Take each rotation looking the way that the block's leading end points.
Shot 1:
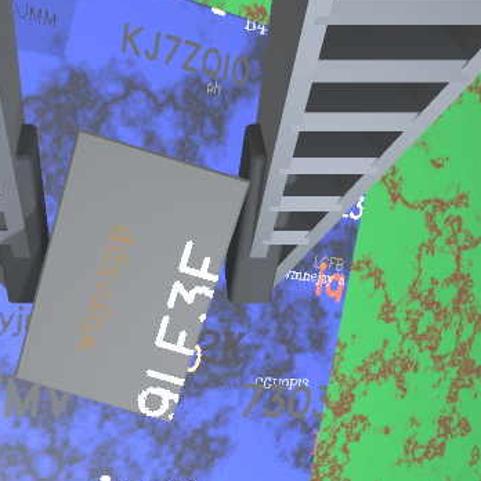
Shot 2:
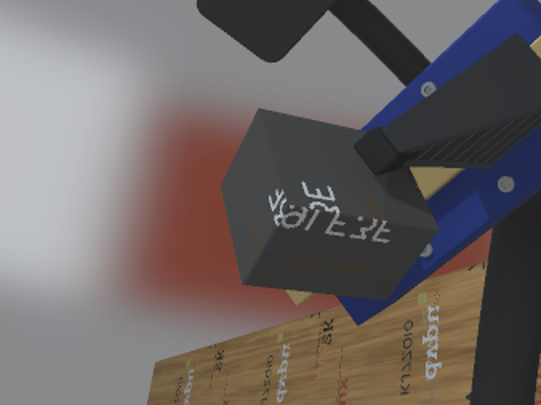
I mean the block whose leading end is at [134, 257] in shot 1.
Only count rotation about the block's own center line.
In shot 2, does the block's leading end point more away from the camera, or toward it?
toward

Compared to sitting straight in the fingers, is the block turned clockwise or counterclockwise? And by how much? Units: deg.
16° clockwise
